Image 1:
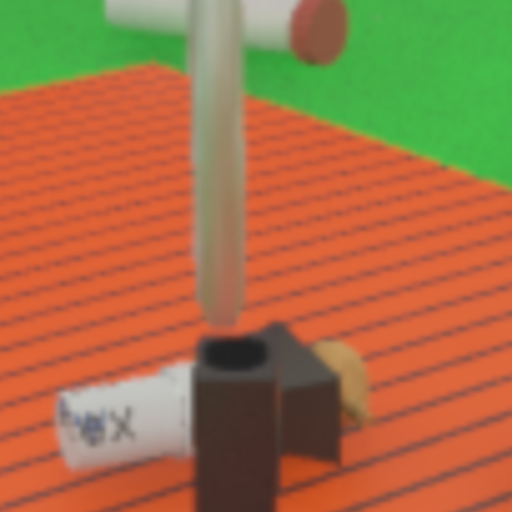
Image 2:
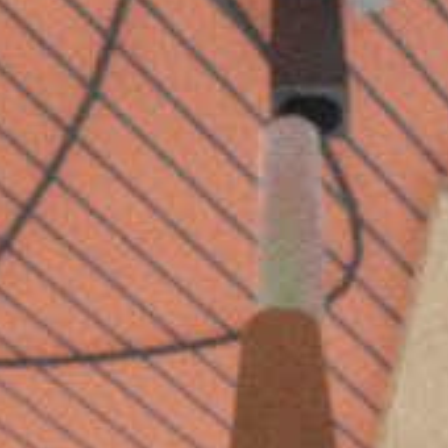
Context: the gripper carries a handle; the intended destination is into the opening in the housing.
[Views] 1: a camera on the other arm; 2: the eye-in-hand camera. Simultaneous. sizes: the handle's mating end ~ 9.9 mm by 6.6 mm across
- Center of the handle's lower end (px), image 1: (221, 320)
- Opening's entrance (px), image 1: (235, 353)
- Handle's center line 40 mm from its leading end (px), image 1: (215, 23)
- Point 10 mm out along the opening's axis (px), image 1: (234, 284)
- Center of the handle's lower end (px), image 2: (289, 126)
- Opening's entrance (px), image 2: (309, 116)
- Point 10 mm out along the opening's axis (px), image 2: (310, 145)
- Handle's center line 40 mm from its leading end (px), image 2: (290, 269)
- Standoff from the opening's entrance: 6.3 mm
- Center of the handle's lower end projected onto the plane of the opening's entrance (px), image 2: (289, 108)
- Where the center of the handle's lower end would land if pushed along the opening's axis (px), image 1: (222, 364)
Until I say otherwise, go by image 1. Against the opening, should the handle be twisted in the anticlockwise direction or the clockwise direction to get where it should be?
clockwise
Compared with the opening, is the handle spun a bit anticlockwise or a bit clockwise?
anticlockwise
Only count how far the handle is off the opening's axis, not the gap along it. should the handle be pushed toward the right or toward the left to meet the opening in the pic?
toward the right
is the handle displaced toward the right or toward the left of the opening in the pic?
toward the left
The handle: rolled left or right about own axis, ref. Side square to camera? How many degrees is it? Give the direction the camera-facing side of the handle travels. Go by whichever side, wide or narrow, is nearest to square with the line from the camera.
Can't tell exactly from this view: probably between 26° left and 6° right. I'd look again from closer, or from another side.
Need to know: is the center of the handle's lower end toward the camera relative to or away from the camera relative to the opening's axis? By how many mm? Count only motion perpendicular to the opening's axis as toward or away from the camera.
Toward, 3.4 mm
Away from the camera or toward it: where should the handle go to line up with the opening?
Away from it
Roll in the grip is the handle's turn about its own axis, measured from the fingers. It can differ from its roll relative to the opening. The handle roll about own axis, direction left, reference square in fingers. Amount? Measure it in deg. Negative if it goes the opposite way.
-6
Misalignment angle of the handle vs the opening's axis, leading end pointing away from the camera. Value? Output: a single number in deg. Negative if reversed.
0
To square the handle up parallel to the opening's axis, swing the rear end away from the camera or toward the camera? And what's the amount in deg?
0°
